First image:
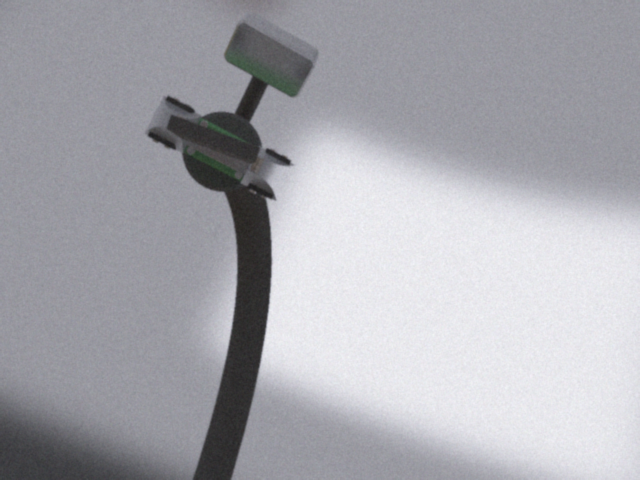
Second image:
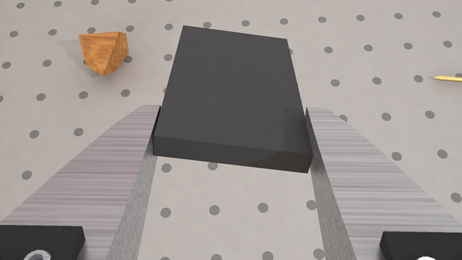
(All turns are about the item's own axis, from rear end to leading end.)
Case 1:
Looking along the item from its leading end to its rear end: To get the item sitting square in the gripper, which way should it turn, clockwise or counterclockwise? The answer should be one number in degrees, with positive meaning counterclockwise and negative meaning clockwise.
-7
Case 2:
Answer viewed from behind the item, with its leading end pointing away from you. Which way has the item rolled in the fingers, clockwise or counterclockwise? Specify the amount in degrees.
7° clockwise
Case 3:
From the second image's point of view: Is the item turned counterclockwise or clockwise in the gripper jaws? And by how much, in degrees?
7° clockwise
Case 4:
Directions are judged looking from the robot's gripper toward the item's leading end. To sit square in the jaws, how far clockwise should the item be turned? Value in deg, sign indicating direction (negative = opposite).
-7
